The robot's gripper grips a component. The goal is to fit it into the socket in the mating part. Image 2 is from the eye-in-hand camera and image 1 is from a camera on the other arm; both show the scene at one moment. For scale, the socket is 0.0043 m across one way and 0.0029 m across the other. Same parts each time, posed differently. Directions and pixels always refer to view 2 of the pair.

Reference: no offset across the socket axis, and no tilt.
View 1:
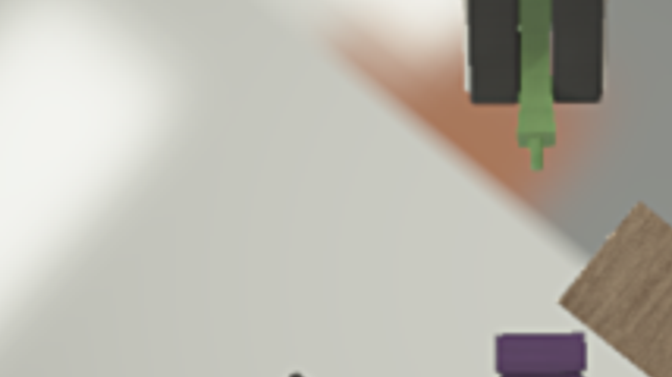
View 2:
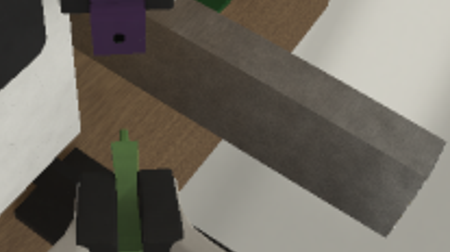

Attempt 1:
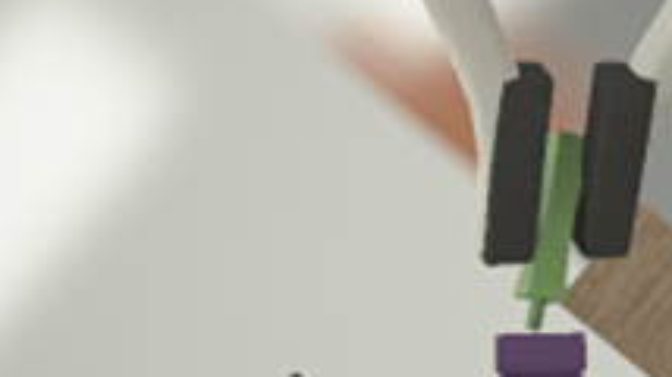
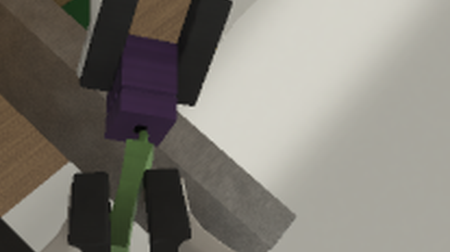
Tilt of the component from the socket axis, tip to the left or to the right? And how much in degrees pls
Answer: Right, 11°
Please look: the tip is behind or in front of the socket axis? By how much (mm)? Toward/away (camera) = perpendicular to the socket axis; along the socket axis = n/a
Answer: Behind, 0.4 mm
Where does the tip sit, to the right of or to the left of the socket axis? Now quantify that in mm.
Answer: Right, 1.2 mm
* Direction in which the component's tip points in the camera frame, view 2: [0.21, -0.79, 0.57]

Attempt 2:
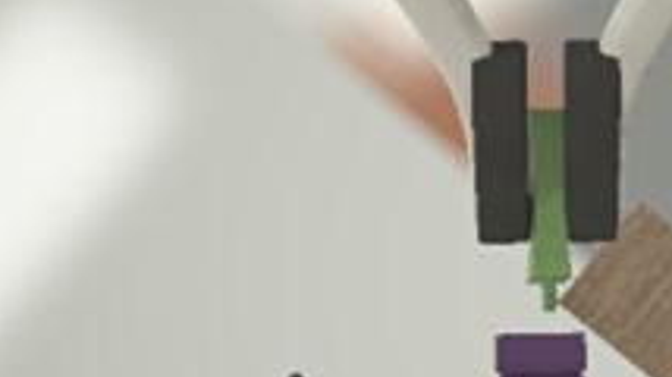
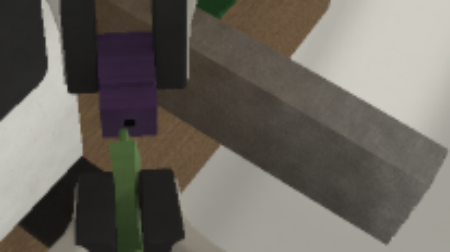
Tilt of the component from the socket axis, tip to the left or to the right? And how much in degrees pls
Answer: 0°
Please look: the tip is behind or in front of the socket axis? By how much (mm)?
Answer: In front, 2.9 mm
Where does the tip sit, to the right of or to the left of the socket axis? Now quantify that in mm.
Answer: Left, 1.6 mm
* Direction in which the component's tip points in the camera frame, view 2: [-0.07, -0.85, 0.52]

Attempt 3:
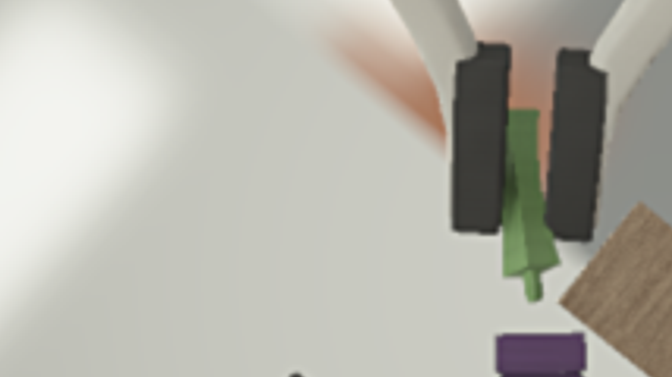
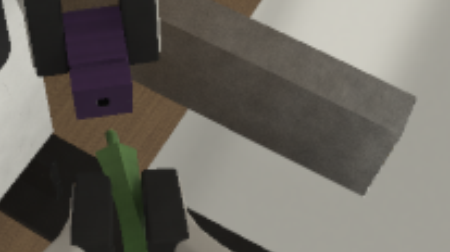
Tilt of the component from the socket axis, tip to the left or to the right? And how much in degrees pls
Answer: Left, 7°
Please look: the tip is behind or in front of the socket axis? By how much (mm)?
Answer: Behind, 4.5 mm
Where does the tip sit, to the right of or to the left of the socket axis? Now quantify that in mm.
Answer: Right, 0.6 mm
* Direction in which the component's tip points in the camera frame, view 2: [-0.28, -0.87, 0.41]

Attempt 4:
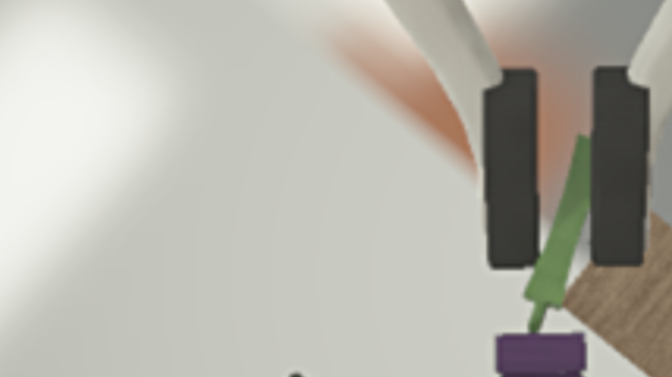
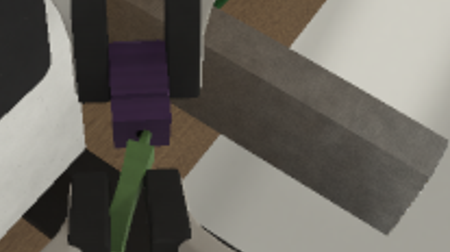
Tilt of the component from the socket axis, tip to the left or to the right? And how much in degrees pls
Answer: Right, 20°
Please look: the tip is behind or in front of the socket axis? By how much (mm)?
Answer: In front, 1.9 mm
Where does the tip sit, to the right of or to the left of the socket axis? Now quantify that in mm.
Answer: Right, 1.4 mm
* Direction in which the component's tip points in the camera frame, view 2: [0.27, -0.84, 0.47]

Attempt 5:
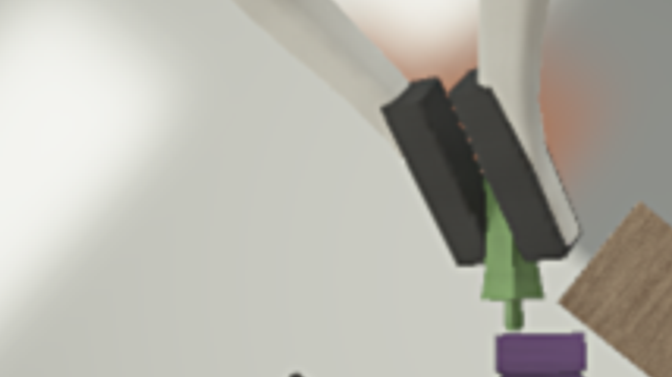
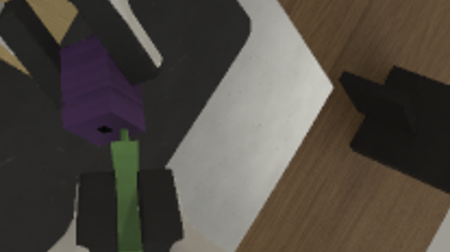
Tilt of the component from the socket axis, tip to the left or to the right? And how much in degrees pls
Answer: Right, 1°
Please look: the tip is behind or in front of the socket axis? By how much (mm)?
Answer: In front, 0.6 mm
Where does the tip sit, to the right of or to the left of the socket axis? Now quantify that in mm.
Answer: Right, 4.9 mm
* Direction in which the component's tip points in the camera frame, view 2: [-0.07, -0.85, 0.52]
